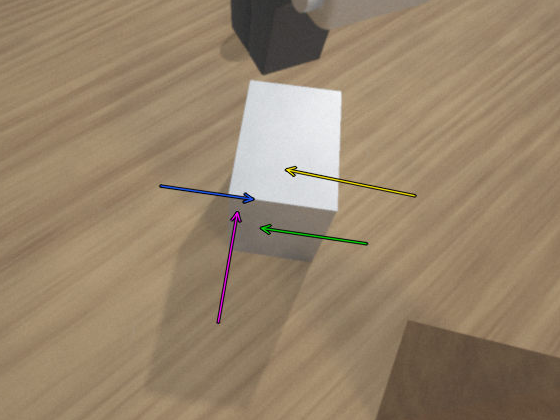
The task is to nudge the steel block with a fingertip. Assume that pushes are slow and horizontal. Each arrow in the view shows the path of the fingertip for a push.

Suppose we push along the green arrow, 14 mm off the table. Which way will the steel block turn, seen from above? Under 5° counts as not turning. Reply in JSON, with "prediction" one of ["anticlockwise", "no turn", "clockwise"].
{"prediction": "clockwise"}
